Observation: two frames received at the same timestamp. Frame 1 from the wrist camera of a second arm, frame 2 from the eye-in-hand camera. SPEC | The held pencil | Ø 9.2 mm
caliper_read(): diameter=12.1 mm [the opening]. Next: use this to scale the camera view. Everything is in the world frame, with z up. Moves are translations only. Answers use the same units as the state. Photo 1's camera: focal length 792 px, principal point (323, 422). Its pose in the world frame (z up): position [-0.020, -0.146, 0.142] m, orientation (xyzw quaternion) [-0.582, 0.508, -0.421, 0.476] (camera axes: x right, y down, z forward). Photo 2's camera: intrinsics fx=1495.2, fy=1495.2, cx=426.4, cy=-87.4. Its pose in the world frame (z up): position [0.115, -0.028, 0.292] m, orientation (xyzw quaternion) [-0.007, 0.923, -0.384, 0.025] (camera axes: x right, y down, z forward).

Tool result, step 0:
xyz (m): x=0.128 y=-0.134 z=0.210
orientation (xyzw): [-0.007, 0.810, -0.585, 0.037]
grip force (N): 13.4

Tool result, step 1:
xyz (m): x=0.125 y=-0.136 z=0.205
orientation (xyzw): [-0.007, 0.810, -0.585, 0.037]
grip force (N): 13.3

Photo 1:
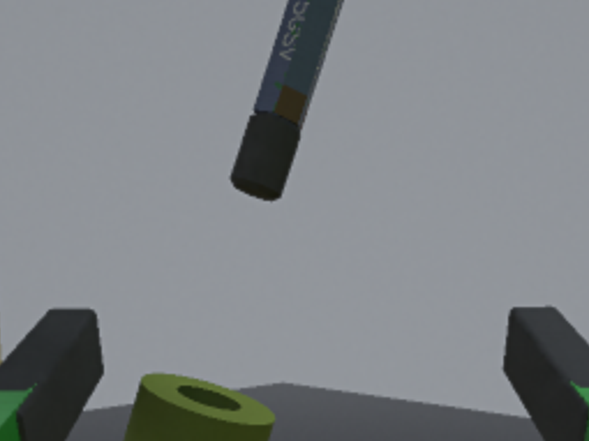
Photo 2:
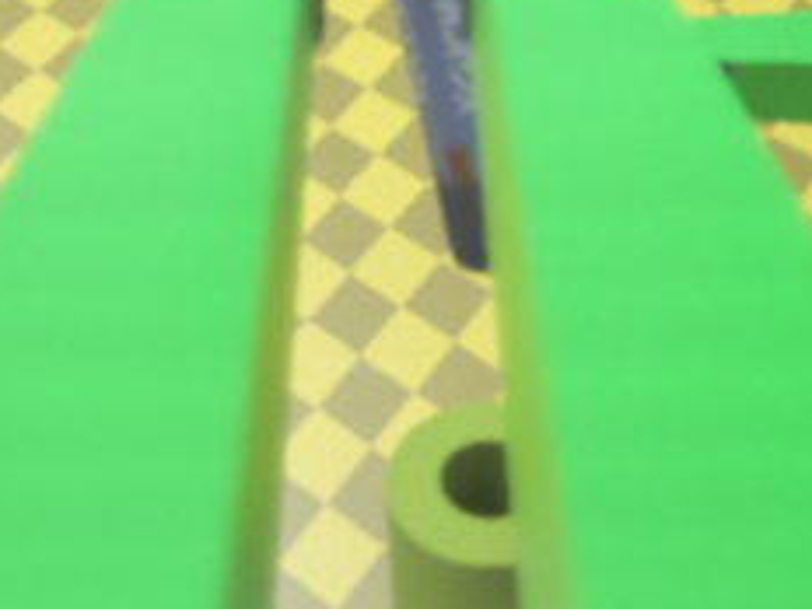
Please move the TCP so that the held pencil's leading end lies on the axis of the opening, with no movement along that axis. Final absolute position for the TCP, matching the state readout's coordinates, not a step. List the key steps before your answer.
Now at x=0.125 y=-0.136 z=0.205
Move by x=0.001 y=-0.003 z=-0.001
x: 0.125 + 0.001 = 0.126
y: -0.136 - 0.003 = -0.139
z: 0.205 - 0.001 = 0.204
Answer: x=0.126 y=-0.139 z=0.204
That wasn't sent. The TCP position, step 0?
x=0.128 y=-0.134 z=0.210
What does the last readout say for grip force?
13.3 N
